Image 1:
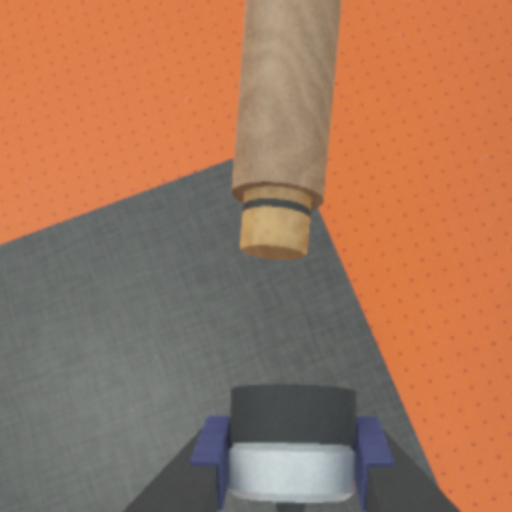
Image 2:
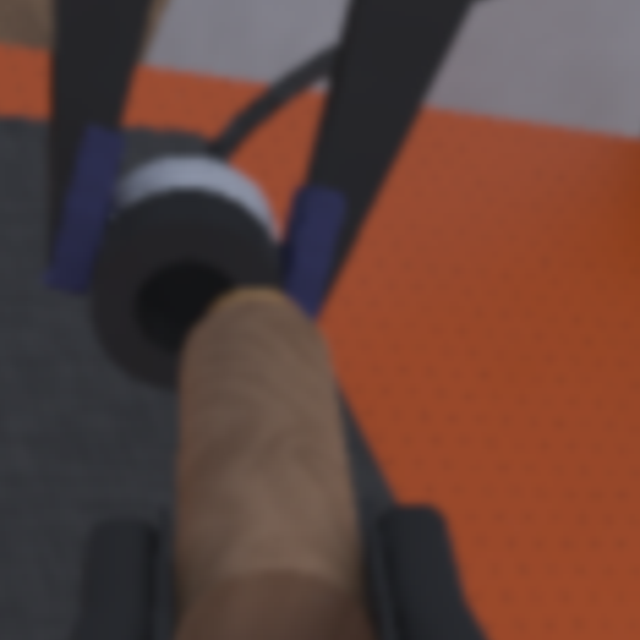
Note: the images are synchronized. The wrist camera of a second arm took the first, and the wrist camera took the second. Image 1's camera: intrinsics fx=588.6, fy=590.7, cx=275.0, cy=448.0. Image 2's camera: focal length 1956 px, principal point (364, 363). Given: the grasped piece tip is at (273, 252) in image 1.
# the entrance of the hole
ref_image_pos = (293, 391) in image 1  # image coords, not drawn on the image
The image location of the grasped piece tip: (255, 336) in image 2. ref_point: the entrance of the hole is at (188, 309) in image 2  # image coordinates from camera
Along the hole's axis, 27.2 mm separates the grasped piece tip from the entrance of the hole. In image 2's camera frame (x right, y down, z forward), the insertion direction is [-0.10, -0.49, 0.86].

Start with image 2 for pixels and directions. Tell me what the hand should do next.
Swing the grasped piece's back end 7° to the far side, pivoting on its tip. Move the grasped piece 8.9 mm left and 9.8 mm to the far side. Then push it straight in.
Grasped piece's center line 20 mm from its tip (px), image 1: (281, 151)
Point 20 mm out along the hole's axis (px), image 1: (296, 303)
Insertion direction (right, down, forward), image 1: [-0.03, 1.00, -0.01]
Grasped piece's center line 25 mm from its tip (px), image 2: (259, 413)
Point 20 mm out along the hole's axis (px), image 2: (191, 377)
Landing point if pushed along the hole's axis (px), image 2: (246, 244)
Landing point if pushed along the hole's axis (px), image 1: (269, 384)
